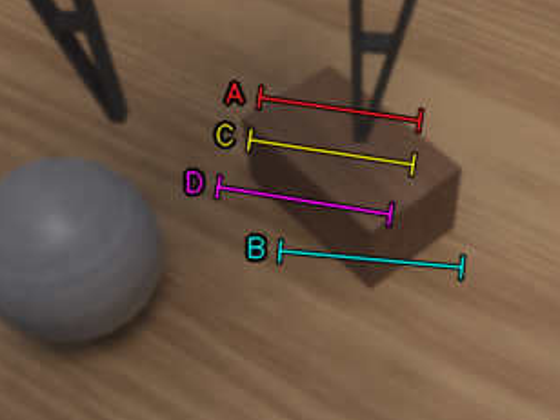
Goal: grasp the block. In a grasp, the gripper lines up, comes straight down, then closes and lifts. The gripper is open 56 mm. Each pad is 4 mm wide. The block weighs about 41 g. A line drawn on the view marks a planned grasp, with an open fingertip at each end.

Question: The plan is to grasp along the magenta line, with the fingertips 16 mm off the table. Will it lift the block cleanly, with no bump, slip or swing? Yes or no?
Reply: No
